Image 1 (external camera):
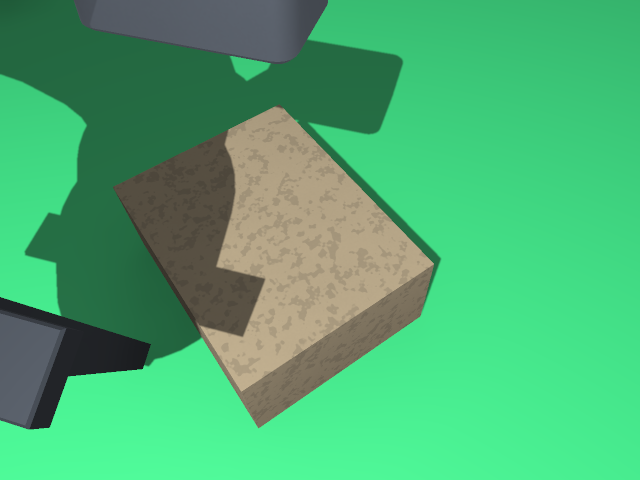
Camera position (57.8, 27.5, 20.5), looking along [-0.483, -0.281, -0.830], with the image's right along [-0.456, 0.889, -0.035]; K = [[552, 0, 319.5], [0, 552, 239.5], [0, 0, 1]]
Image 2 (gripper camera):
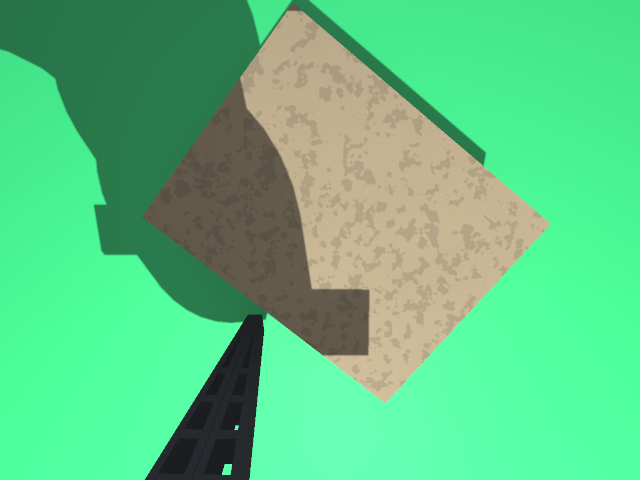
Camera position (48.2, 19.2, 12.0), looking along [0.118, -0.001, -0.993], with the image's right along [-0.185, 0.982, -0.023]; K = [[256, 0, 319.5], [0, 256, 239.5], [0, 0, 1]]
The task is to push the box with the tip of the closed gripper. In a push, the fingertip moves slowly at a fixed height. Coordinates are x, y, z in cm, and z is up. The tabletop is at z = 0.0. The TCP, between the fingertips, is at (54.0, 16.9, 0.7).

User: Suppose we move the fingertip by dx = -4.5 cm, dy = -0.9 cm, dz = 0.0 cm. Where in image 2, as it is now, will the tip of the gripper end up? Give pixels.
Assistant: (252, 225)

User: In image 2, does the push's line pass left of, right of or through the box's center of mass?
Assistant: Left of it

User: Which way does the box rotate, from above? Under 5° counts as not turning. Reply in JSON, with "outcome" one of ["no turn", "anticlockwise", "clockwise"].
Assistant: {"outcome": "clockwise"}

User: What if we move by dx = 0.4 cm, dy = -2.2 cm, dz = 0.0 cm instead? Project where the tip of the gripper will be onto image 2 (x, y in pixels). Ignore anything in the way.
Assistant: (208, 322)

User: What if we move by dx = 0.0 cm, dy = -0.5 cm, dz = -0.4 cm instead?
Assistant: (248, 316)

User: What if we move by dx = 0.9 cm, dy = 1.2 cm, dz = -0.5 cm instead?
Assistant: (279, 339)
